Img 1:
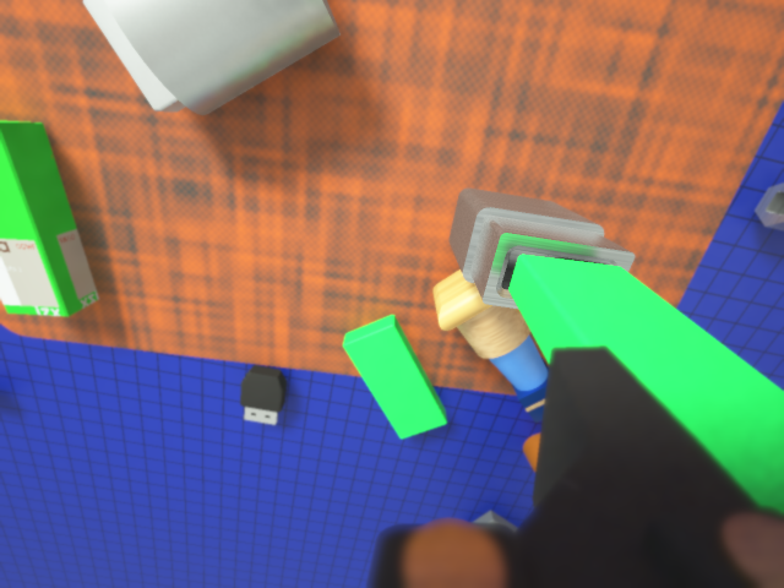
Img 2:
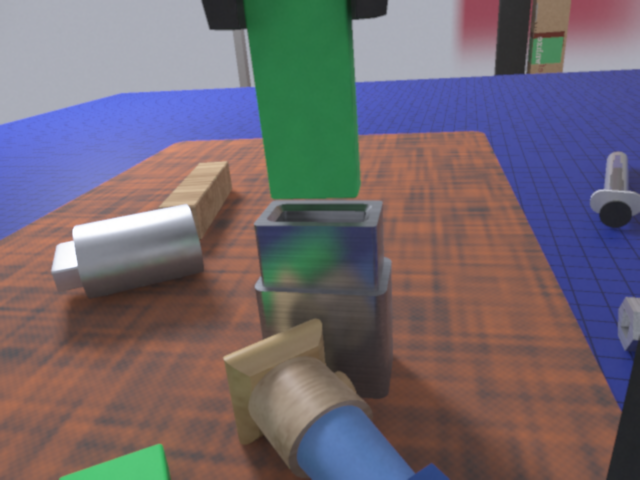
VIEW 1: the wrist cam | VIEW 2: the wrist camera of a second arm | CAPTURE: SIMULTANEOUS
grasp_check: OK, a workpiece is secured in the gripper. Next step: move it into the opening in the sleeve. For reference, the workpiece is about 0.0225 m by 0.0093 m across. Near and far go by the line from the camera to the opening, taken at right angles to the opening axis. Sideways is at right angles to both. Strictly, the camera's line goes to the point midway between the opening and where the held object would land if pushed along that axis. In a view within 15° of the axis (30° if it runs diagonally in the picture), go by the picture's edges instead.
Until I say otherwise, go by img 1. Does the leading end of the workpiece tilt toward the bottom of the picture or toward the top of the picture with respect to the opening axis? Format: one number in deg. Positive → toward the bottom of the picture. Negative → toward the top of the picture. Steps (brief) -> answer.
Leading end at [563, 278]
30 mm back along its center line: [642, 367]
If it were straight, that would be at [647, 358]
The difference has a component of 10.2 px toward the bottom of the picture
At about 7.49 px/mm, that's 10.2 / 7.49 = 1.4 mm
Its tail end leans asin(1.4 / 30) = 3° that way, so its leading end points toward the top of the picture
Answer: -3

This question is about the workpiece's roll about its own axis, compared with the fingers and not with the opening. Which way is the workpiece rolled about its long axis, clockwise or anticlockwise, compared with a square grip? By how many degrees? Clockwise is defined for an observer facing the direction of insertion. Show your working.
Across its leading end, its midline runs from [557, 295] to [569, 261]
Square in the fingers, that would run from [560, 295] to [566, 261]
So it's rolled about 10° clockwise
Answer: clockwise, 10°

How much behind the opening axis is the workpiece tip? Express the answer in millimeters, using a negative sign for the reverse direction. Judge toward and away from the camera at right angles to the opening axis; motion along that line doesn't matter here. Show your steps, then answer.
Img 1: leading end at [563, 278], opening at [556, 279]
Img 2: leading end at [316, 192], opening at [319, 212]
Let g be the gap along the axis, d the offset away from img 1's camera, and s the offset downward in img 1
s ≈ -1.1 mm
In img 1 it looks 0.9 mm out along the axis: 0.52 g + 0.85 d + 0.01 s = 0.9
In img 2 it looks 5.2 mm out along the axis: 0.93 g - 0.26 d - 0.25 s = 5.2
Solving: g = 4.8 mm, d = -1.9 mm
Answer: -1.9
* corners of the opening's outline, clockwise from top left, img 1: [513, 251], [613, 266], [596, 305], [501, 291]
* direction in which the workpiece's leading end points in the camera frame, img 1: [0.03, -0.46, 0.89]
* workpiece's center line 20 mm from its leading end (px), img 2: [308, 115]
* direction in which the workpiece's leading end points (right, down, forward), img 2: [0.09, 0.89, 0.45]
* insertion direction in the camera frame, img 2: [0.08, 0.91, 0.41]
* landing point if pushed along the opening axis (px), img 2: [317, 209]
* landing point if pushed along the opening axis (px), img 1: [555, 271]

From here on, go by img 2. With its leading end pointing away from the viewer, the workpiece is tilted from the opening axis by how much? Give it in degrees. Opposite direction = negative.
3

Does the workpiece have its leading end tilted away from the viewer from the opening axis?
yes
